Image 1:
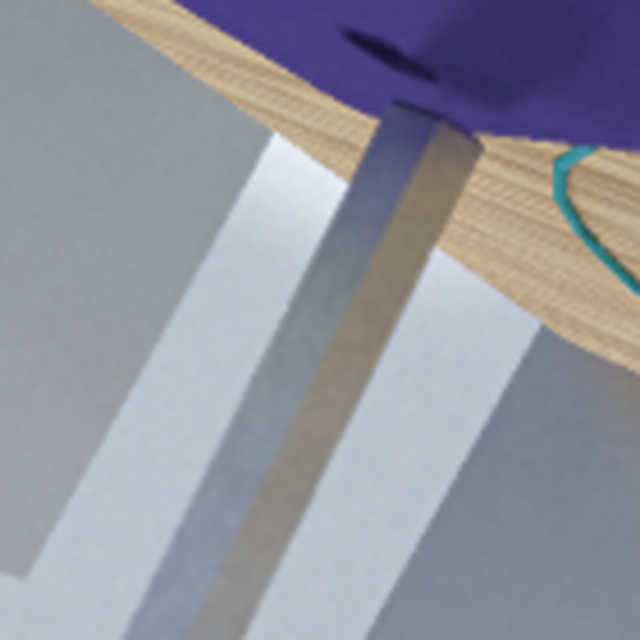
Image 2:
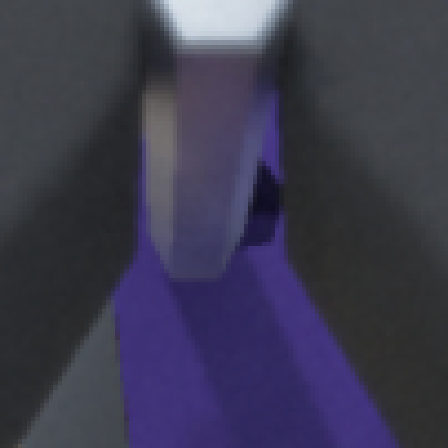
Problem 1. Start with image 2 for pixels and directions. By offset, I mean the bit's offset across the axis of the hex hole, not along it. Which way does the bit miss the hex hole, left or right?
left
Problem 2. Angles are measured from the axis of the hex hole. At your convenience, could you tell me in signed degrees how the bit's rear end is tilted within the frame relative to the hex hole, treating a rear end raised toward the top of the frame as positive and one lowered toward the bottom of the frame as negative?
-6°
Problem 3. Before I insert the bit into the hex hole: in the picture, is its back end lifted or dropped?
Dropped
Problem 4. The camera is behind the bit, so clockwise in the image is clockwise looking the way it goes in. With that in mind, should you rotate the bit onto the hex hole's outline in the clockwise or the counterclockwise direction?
Rotate it in the counterclockwise direction.
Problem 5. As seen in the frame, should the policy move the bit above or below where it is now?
Above
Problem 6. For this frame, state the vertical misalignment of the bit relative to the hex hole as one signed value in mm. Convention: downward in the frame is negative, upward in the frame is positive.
-2.8 mm
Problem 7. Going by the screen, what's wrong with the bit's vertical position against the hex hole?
It's low
